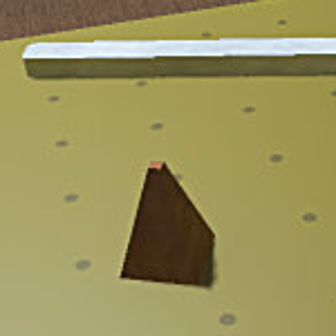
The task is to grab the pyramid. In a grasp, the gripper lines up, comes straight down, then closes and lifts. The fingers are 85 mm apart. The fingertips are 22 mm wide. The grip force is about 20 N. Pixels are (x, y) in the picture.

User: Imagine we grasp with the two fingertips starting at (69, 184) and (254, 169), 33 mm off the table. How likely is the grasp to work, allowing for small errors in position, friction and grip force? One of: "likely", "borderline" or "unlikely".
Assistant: borderline
